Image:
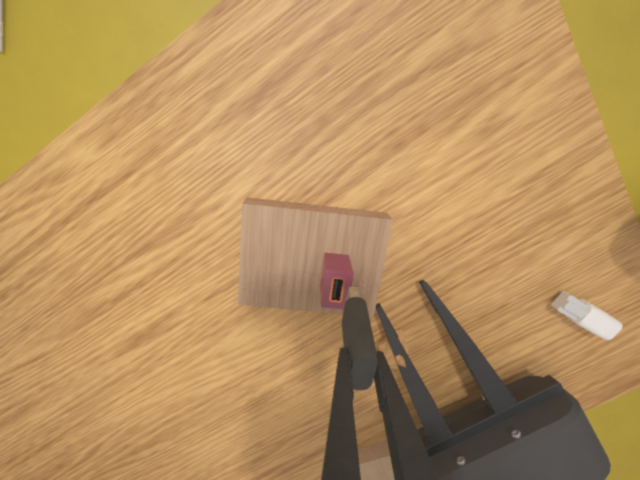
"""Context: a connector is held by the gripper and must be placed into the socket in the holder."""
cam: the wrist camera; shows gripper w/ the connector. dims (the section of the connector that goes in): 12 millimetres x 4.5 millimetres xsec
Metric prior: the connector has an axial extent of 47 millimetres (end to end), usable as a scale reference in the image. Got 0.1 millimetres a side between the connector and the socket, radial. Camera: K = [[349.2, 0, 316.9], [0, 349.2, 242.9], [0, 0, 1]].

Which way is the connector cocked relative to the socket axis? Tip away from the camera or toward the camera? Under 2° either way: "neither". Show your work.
If it were straight, the connector would be seen about 30° from end-on
It's seen about 36° from end-on
Its back end leans 36 - 30 = 6° away from the camera, so its tip points toward the camera
=> Toward

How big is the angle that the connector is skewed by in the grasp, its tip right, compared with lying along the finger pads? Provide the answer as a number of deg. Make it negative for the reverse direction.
0

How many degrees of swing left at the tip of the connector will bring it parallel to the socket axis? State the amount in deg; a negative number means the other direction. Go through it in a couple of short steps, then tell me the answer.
Tip at (351, 297)
30 mm back along its center line: (357, 341)
If it were straight, that would be at (359, 334)
The difference has a component of 2.7 px left
At about 2.54 px/mm, that's 2.7 / 2.54 = 1.1 mm
Its back end leans asin(1.1 / 30) = 2° that way, so its tip points right
=> 2

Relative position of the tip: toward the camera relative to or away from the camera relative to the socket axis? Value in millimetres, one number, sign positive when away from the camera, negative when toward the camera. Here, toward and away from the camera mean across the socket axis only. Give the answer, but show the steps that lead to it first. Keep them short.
Tip at (351, 297), socket at (337, 289)
Gap along the axis ≈ 10.4 mm
Pushed straight in, it lands at (349, 287)
Its miss has a component of 0.6 px toward the camera
Scale that way ≈ 1.77 px/mm
Offset = 0.6 / 1.77 = 0.3 mm
=> -0.3
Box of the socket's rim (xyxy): [330, 278, 343, 300]
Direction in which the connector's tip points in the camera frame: [0.00, -0.45, 0.89]
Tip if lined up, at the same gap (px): (338, 300)
